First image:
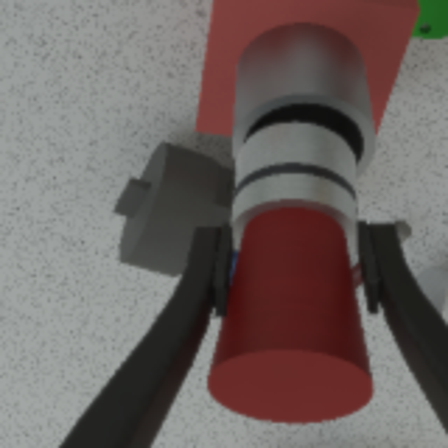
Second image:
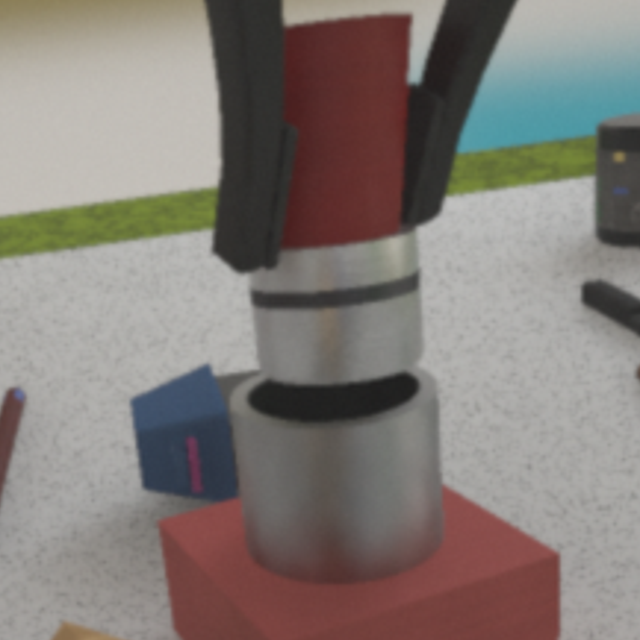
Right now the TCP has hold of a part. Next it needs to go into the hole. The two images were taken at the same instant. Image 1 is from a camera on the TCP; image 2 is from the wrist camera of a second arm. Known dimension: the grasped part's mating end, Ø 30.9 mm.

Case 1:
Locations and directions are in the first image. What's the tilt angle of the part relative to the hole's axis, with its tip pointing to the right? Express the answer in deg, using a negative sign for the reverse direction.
3
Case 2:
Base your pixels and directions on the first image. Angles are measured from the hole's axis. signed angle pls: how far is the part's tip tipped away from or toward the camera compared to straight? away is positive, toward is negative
-5°
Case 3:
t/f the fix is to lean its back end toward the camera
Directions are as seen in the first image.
true
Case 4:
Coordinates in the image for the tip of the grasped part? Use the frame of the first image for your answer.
[296, 159]
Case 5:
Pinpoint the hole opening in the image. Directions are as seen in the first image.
[303, 147]
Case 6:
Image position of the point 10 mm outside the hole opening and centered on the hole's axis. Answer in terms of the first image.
[305, 175]
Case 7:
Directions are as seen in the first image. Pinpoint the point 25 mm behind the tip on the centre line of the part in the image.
[294, 242]
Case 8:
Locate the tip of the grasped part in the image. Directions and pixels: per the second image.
[341, 364]
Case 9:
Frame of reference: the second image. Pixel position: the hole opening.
[332, 390]
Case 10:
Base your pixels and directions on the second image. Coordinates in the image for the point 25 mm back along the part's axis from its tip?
[329, 229]
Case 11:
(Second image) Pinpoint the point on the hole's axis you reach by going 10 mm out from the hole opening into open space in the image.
[328, 339]
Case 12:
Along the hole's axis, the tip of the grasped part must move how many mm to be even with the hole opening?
4.8 mm
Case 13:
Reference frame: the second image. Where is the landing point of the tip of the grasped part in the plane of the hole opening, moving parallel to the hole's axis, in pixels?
[342, 387]
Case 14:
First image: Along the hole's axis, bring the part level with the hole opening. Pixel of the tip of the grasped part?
[295, 146]
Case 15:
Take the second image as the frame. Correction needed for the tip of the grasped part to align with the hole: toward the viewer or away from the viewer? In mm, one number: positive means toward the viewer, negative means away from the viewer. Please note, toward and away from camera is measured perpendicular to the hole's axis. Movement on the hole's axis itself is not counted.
0.9
